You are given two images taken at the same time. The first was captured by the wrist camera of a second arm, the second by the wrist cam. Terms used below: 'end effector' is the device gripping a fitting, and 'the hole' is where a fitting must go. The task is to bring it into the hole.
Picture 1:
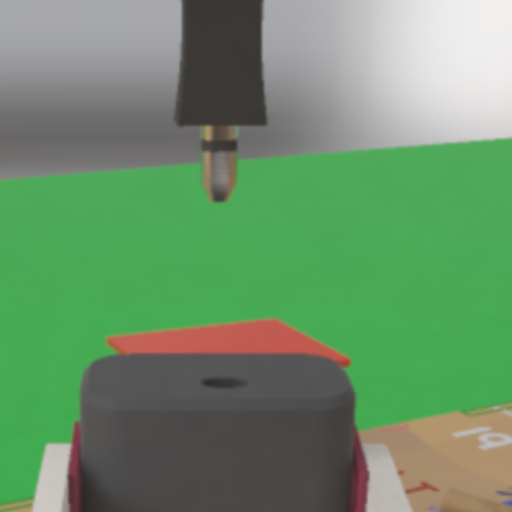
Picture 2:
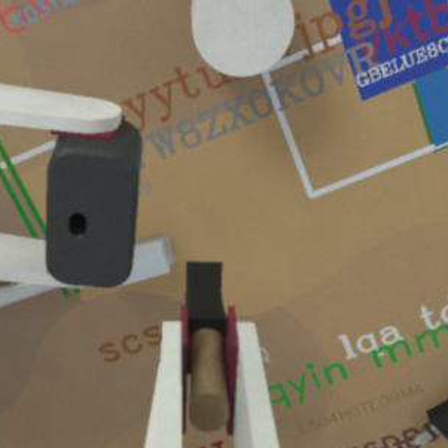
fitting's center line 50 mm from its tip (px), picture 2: (207, 375)
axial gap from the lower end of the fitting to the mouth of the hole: 18.6 mm

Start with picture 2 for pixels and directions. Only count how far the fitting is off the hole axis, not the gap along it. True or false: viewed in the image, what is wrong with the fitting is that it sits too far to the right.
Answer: True

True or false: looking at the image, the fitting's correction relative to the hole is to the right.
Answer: False
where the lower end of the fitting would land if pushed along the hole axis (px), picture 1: (216, 320)
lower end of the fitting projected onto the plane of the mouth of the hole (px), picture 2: (201, 236)
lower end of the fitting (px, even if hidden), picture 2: (202, 266)
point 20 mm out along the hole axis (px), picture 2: (69, 257)

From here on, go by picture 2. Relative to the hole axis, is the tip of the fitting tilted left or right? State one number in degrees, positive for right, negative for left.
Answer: 0

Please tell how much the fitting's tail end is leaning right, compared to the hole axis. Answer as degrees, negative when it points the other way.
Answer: 0

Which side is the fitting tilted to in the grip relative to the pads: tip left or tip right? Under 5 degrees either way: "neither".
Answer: neither
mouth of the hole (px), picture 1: (225, 382)
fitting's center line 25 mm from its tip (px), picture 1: (221, 27)
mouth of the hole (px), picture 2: (77, 225)
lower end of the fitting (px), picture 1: (218, 201)
